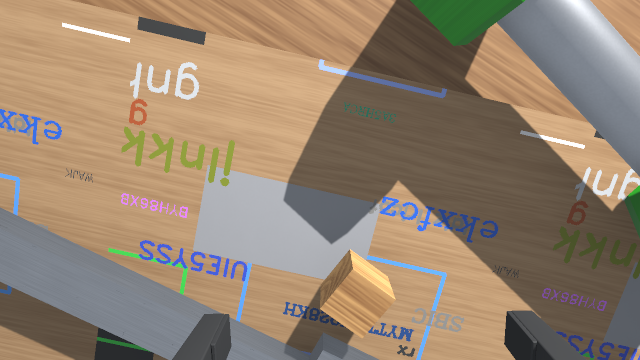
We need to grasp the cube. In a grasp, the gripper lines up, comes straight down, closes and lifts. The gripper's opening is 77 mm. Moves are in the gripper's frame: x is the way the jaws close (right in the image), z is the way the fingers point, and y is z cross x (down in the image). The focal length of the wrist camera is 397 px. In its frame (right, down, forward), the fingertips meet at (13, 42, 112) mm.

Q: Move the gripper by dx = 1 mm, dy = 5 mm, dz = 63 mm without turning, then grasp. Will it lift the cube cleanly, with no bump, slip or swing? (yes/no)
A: no

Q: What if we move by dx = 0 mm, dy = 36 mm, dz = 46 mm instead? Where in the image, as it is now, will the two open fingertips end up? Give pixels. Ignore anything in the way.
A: (262, 346) and (449, 344)

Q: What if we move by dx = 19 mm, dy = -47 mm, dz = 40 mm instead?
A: (302, 146) and (519, 142)

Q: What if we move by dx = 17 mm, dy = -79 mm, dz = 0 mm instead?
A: (280, 33) and (601, 25)

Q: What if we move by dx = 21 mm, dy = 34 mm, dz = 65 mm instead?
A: (314, 317) and (483, 315)

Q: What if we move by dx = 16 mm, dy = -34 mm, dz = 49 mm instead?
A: (295, 179) and (496, 175)
